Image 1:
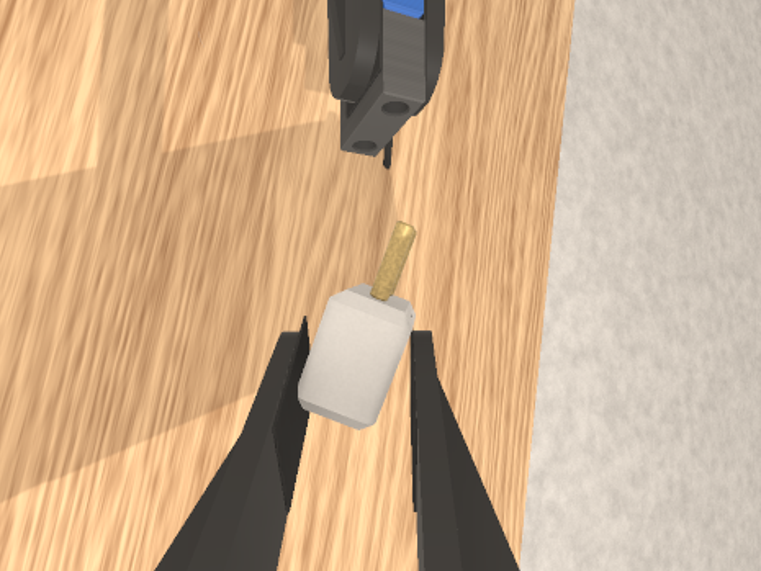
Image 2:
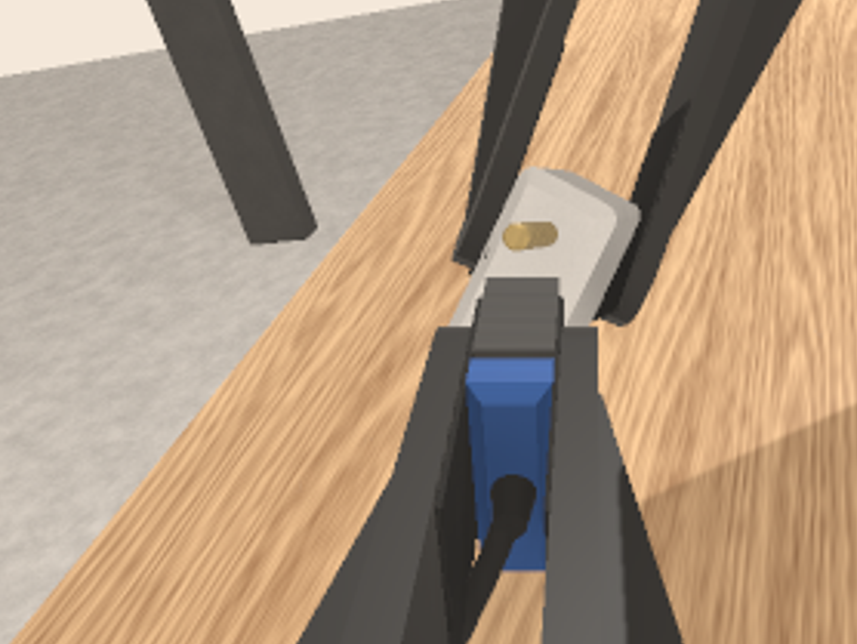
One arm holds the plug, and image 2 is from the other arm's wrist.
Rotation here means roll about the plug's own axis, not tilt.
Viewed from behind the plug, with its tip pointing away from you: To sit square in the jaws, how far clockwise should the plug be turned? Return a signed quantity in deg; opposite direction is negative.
3
